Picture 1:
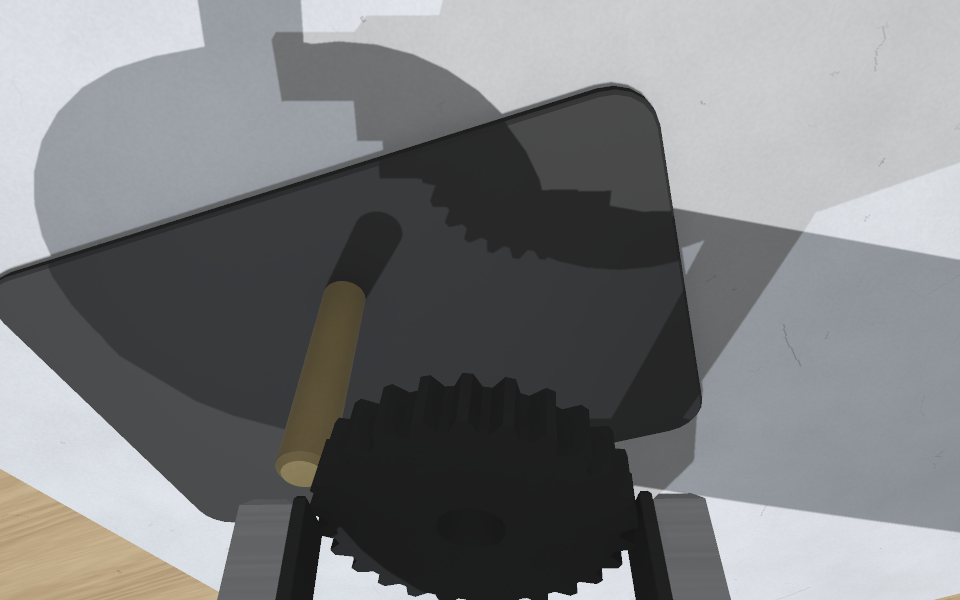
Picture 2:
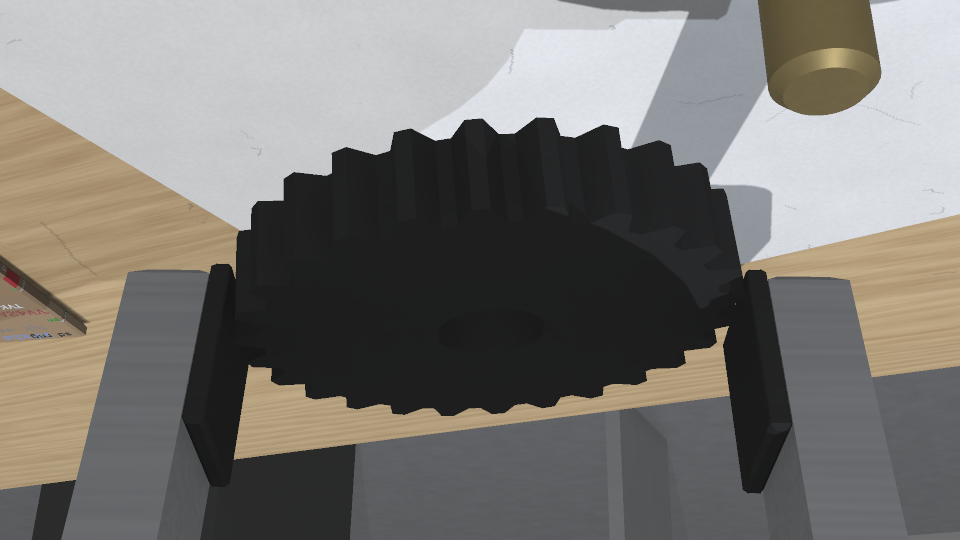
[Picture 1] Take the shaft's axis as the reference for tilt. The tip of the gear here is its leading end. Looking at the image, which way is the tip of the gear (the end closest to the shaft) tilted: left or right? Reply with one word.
right
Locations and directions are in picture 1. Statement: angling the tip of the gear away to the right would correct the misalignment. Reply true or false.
false
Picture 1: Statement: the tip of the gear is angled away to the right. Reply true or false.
true
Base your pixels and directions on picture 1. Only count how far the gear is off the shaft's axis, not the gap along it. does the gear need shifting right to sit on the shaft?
no
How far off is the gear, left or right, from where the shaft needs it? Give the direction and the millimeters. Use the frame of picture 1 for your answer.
27 mm right
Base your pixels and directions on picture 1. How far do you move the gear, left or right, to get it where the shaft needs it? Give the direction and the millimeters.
27 mm left
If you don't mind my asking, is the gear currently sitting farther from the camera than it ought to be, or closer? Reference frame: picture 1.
closer
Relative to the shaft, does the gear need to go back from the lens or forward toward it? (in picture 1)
Back from the lens, 16 mm.
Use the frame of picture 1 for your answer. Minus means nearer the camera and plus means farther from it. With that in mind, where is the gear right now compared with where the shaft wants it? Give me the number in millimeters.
-16 mm
